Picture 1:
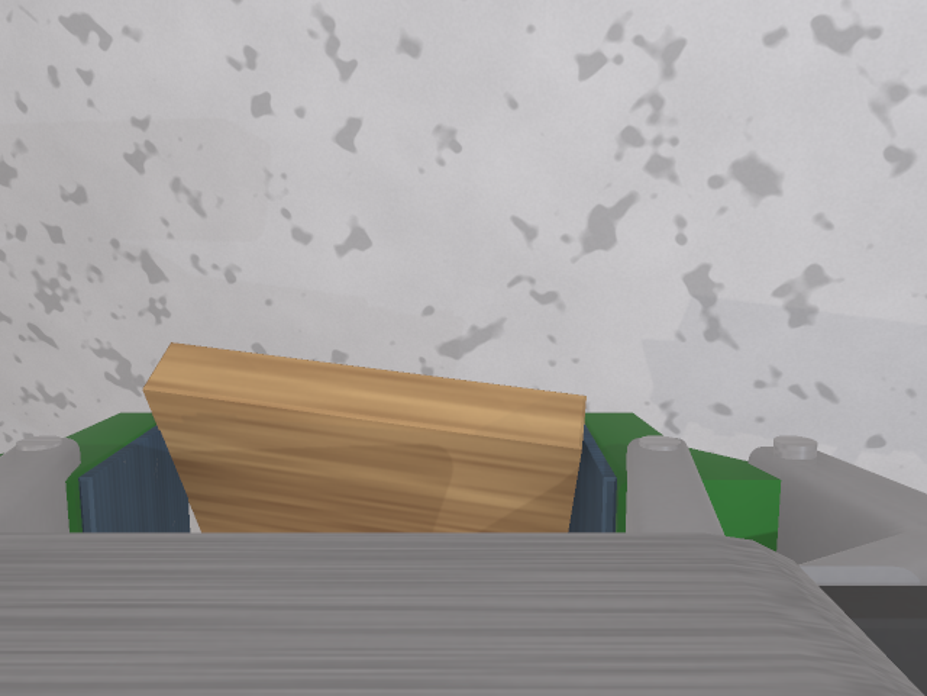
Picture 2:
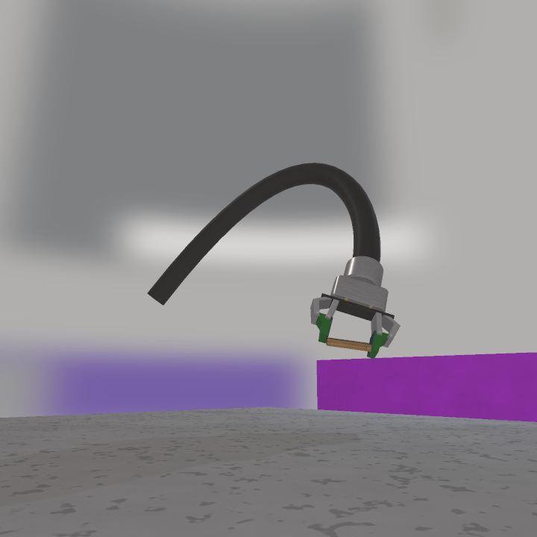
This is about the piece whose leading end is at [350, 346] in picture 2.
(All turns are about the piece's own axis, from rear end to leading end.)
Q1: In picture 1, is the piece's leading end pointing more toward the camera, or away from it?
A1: away
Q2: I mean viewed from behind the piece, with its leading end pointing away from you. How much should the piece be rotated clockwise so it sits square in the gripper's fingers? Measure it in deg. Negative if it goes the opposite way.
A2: -10
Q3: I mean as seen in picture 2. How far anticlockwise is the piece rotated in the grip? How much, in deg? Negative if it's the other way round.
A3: +10
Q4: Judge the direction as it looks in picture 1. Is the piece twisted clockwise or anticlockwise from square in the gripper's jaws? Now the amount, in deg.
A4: 10 deg clockwise
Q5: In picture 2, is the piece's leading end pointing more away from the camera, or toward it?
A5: toward
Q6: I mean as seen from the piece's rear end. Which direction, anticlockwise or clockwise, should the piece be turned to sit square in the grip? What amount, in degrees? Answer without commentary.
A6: 10 deg anticlockwise
